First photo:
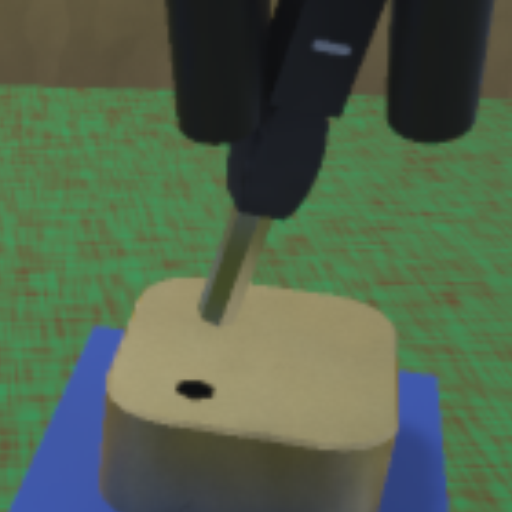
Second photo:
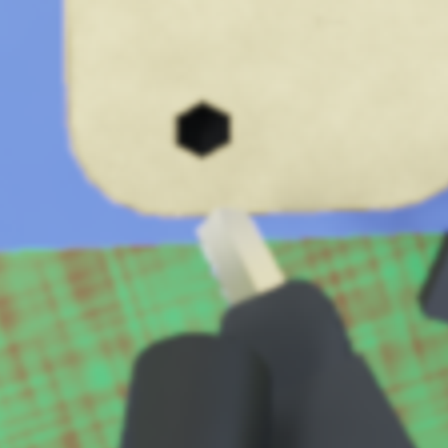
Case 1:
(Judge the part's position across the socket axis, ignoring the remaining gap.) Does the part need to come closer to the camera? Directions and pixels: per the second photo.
Yes.
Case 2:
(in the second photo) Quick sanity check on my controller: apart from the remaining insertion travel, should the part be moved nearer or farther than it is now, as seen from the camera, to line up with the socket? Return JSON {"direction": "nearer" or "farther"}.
{"direction": "nearer"}
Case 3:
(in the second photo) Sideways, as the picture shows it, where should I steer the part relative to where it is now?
Further left
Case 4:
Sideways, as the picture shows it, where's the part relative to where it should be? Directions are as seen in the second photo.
Too far right
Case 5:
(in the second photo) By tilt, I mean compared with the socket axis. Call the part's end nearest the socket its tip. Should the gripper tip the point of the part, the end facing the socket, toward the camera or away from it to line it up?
Away from it
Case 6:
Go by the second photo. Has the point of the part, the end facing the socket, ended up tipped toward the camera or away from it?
Toward the camera
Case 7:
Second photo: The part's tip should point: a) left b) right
b
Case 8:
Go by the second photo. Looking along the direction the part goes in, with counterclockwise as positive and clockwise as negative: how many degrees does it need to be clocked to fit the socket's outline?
-18°
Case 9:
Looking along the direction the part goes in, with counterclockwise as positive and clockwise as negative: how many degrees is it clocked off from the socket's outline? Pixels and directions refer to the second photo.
18°
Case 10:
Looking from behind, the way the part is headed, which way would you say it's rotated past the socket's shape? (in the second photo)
Counterclockwise.
